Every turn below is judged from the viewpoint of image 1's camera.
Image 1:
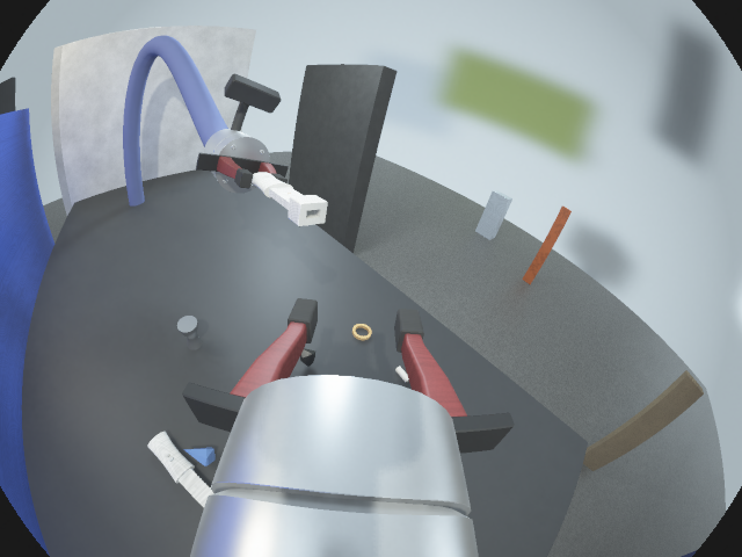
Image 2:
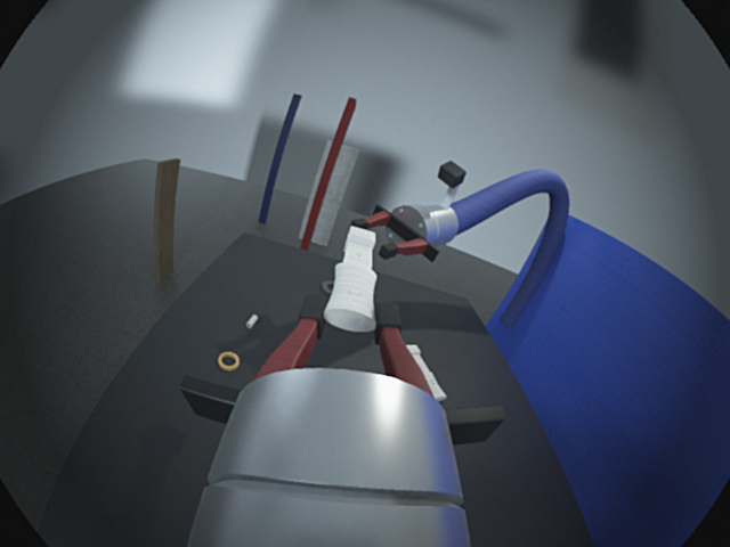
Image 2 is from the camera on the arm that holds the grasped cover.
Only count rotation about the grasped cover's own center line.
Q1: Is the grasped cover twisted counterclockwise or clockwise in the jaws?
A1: counterclockwise
